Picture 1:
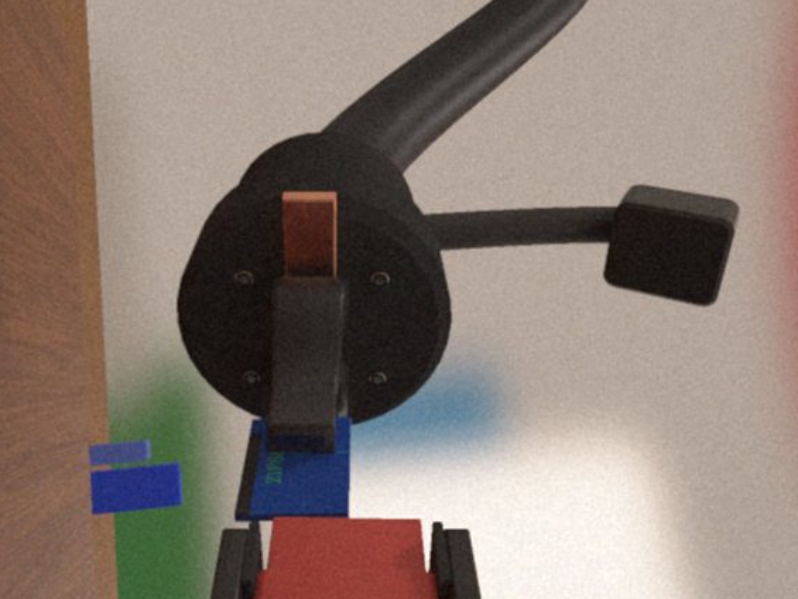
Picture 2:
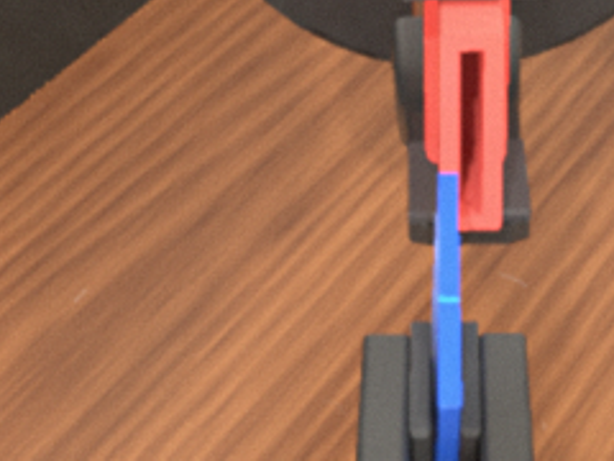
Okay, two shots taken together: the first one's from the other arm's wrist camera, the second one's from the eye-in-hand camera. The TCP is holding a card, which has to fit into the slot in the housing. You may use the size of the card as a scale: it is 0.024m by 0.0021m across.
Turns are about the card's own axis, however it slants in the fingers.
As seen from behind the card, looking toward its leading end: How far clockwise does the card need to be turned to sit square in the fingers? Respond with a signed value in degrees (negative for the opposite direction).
-3
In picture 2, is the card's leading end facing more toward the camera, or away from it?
Away
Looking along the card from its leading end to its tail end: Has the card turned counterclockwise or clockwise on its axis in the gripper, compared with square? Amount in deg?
3 degrees counterclockwise
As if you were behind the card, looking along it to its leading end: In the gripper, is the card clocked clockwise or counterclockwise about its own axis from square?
Clockwise
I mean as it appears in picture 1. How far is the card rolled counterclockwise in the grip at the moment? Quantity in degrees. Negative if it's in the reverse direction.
3
